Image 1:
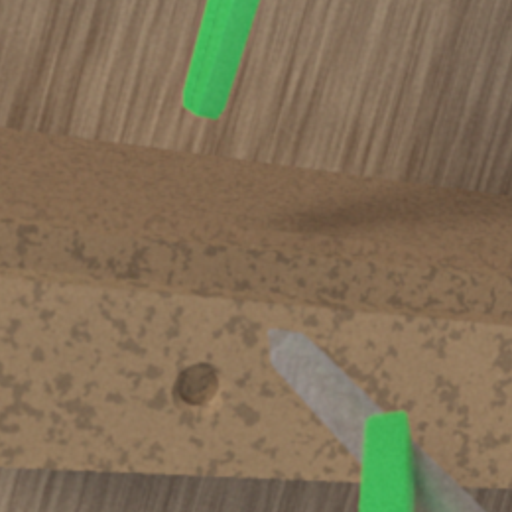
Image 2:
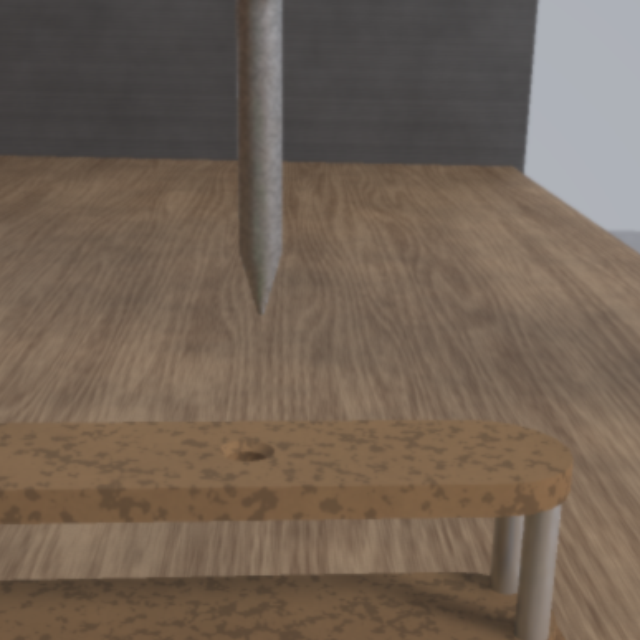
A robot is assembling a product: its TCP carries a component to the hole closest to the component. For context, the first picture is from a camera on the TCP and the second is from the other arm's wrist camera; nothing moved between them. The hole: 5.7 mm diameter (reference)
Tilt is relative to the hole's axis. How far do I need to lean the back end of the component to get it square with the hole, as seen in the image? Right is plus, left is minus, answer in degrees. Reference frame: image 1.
-2°
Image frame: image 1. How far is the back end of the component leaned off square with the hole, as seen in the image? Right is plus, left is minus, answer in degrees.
2°
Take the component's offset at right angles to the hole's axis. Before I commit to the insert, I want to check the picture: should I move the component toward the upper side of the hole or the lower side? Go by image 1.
Move it toward the lower side in the picture.
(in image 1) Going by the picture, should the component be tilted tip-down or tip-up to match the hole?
tip-up
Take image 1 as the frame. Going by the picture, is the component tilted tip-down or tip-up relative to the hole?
tip-down
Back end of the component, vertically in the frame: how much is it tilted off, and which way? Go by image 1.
2°, up
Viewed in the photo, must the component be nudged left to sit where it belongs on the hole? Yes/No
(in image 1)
Yes
